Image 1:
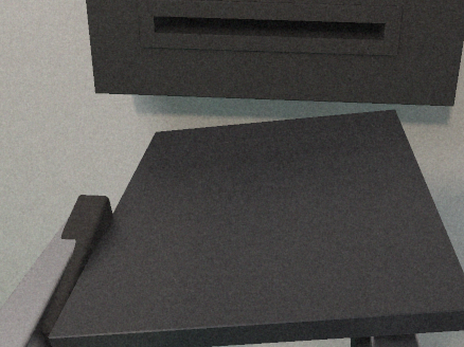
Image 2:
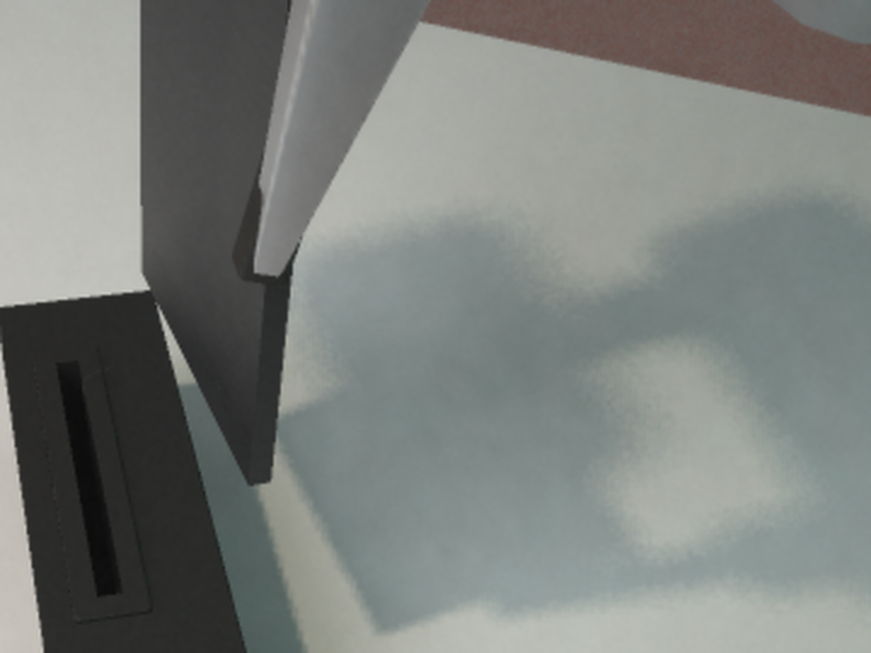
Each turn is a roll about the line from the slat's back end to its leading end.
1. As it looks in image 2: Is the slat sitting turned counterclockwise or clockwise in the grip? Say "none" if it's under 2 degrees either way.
Counterclockwise
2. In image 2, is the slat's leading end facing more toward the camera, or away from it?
Away
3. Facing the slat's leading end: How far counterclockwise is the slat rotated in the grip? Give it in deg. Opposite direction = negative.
-8
